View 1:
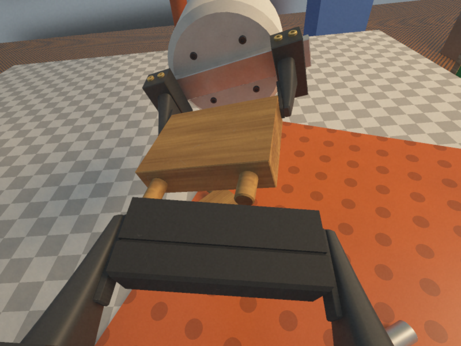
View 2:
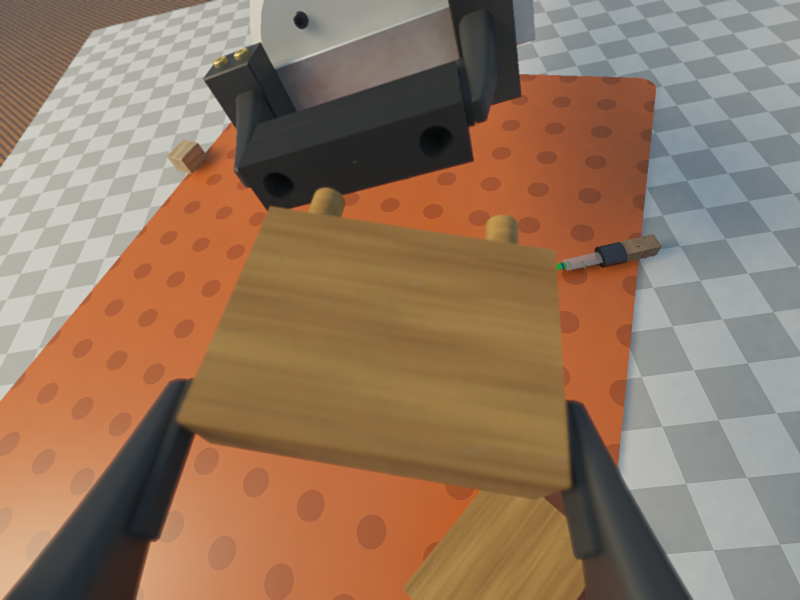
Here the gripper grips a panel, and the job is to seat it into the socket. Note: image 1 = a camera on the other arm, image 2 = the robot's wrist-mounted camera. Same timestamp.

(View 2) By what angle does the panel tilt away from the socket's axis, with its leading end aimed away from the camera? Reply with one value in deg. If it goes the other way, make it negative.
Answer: -7
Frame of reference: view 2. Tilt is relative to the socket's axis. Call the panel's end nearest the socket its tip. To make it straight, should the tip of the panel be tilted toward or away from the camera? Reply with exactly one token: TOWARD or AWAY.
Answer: AWAY
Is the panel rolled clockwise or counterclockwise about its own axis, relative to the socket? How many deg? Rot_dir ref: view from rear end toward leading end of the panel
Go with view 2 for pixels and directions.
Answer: 22° clockwise
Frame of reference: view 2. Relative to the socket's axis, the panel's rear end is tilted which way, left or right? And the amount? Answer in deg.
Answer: 6° left
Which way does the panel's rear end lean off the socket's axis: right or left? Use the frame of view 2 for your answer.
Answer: left
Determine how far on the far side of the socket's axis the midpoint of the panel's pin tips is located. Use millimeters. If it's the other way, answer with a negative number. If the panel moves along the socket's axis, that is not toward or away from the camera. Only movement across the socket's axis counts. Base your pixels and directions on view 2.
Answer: 4.6
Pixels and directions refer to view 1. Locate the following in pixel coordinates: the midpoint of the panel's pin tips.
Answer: (192, 202)
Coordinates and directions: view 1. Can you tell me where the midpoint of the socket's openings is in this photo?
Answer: (225, 215)
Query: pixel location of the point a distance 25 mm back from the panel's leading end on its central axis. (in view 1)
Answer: (208, 161)
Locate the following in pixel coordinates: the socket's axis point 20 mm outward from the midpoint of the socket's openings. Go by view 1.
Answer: (228, 171)
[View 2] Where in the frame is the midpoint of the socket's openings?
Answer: (353, 165)
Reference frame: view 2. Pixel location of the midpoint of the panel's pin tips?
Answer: (415, 211)
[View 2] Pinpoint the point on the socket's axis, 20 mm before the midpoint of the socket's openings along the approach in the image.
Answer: (345, 214)
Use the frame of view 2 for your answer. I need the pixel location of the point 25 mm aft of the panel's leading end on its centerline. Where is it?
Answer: (401, 290)
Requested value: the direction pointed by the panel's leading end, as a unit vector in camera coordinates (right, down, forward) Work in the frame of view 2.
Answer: [0.15, -0.84, 0.53]
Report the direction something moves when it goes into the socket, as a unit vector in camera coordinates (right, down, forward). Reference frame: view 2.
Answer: [0.03, -0.78, 0.63]
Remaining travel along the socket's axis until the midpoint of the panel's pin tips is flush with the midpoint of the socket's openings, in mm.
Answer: 10.7 mm
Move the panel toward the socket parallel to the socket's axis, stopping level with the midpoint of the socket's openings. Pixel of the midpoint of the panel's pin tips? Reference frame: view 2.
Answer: (415, 186)
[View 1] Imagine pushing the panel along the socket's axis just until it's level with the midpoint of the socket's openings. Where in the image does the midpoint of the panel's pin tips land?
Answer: (188, 226)
